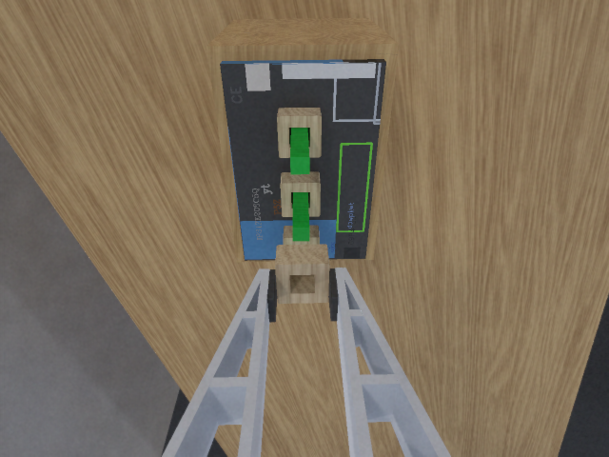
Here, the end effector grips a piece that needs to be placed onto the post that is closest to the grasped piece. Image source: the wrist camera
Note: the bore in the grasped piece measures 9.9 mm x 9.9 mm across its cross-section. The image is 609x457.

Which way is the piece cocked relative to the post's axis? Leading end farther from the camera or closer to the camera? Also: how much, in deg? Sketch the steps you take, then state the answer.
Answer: Leading end at (302, 263)
10 mm back along its center line: (302, 279)
If it were straight, that would be at (302, 279)
The difference has a component of 0.0 px closer to the camera
At about 1.87 px/mm, that's 0.0 / 1.87 = 0.0 mm
Its rear end leans asin(0.0 / 10) = 0° that way
=> 0°
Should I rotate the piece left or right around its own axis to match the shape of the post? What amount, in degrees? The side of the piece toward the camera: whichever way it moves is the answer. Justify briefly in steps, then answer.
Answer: Across its leading end, its midline runs from (277, 264) to (326, 263)
Matched to the post, that would run from (277, 264) to (326, 263)
So it's rolled about 0°
=> 0°
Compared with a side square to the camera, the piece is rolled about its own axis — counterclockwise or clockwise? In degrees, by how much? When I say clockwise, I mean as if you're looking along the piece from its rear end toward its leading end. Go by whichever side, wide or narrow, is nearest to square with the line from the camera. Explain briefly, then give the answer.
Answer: Across its leading end, its midline runs from (277, 264) to (326, 263)
Square to the camera, that would run from (277, 264) to (326, 263)
So it's rolled about 0°
=> 0°
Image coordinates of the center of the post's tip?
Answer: (301, 234)
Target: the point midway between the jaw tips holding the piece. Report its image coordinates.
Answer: (302, 280)
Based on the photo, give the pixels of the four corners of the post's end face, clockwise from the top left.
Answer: (292, 227), (309, 227), (309, 241), (292, 241)
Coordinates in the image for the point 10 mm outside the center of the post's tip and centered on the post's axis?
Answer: (301, 247)
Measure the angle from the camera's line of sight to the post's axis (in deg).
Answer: 36
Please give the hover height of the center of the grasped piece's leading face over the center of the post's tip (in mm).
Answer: 20.5
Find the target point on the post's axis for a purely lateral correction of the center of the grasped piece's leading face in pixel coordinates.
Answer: (301, 262)
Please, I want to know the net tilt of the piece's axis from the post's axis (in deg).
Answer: 0
